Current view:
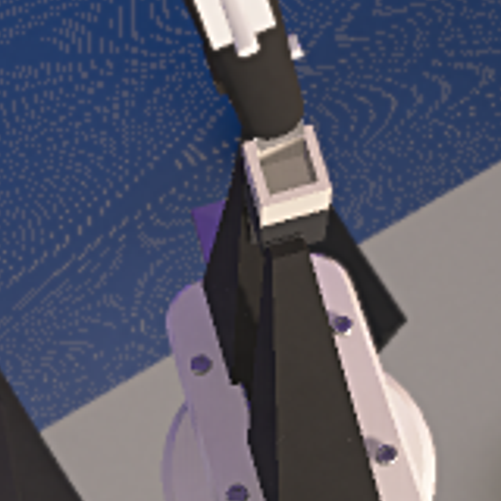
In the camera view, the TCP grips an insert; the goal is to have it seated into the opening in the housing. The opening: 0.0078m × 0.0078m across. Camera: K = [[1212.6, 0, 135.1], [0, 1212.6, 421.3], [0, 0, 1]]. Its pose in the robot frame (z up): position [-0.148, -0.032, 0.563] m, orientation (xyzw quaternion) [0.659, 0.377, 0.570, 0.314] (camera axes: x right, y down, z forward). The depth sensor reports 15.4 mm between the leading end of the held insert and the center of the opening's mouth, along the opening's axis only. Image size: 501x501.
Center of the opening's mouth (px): [287, 165]
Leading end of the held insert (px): [275, 122]
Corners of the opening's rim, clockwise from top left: [255, 149], [304, 136], [318, 181], [269, 195]
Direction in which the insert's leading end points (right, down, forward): [0.25, 0.15, 0.96]
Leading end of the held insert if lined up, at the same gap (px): [289, 121]
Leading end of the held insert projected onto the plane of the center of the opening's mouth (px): [274, 166]
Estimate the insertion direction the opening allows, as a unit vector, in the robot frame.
[1.00, 0.00, 0.07]
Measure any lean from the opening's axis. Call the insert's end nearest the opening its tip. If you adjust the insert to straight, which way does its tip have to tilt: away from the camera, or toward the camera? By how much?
Toward the camera, 3 degrees
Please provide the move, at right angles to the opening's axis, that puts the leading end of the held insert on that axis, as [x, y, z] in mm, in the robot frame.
[-0.1, 1.7, 0.9]
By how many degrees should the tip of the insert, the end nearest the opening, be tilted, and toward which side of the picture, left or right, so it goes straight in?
8° to the left
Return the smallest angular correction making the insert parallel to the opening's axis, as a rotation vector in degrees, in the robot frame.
[1, 2, -8]
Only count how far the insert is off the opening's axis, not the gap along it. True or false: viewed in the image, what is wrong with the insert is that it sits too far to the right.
False
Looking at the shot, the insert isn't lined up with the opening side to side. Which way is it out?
Left
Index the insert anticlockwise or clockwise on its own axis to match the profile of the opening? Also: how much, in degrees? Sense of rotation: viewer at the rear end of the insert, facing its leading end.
Clockwise, 2°
